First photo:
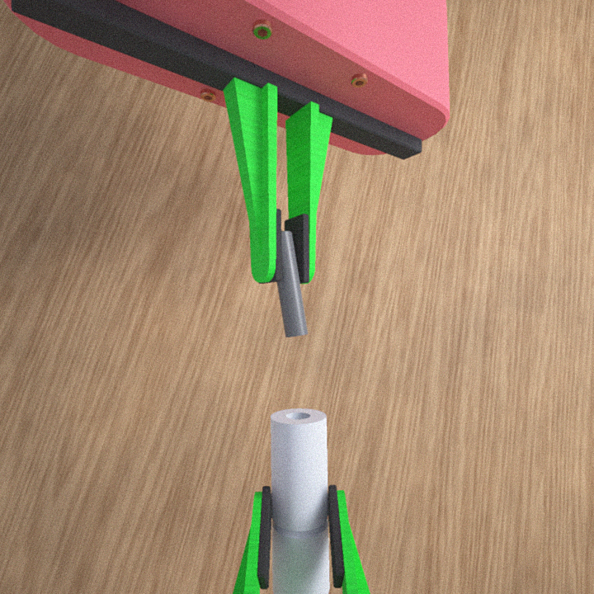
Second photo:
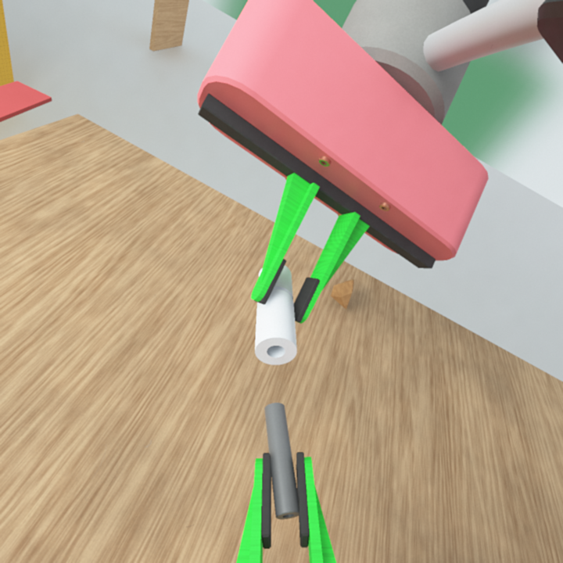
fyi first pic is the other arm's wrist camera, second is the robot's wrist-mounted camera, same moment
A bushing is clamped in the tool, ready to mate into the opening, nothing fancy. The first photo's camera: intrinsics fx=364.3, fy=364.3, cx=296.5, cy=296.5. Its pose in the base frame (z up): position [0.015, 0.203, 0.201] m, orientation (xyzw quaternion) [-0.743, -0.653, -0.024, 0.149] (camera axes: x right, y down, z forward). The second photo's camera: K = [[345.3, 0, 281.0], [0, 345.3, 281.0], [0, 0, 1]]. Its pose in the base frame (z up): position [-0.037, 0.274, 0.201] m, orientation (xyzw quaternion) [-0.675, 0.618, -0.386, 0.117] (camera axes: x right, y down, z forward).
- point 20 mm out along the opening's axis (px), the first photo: (297, 347)
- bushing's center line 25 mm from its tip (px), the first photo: (283, 254)
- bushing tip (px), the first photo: (296, 335)
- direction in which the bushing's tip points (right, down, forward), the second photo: [-0.14, -0.68, 0.72]
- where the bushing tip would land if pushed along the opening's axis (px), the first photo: (298, 414)
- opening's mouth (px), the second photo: (275, 351)
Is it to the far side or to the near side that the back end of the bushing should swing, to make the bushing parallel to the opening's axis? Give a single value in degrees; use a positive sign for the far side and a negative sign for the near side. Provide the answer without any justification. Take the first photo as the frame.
0
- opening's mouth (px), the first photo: (298, 415)
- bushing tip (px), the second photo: (274, 407)
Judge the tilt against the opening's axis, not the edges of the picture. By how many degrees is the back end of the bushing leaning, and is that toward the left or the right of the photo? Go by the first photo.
8°, toward the left.
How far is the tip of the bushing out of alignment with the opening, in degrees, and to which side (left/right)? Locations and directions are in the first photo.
8 degrees, right
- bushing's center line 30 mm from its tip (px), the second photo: (287, 510)
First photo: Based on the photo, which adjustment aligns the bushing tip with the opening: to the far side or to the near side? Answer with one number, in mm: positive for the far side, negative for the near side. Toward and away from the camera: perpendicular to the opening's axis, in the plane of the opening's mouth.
-1
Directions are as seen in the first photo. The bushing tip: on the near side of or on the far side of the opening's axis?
far side
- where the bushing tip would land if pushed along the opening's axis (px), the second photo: (274, 353)
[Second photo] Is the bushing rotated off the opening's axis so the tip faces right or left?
left
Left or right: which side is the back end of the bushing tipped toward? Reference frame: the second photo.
Right
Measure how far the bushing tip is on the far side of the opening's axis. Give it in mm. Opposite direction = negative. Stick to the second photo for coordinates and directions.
+1
